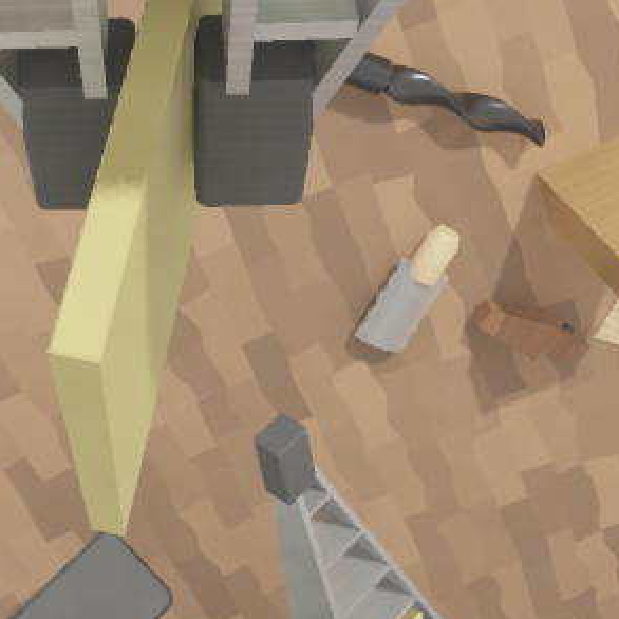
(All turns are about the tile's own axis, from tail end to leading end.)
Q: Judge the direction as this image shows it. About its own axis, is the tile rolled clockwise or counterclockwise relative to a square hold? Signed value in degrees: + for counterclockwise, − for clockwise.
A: -13
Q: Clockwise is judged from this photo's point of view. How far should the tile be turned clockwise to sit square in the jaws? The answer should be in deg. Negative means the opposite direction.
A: -13
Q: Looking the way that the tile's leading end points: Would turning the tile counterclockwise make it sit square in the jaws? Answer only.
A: yes
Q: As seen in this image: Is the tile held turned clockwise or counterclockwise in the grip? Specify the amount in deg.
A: clockwise, 13°
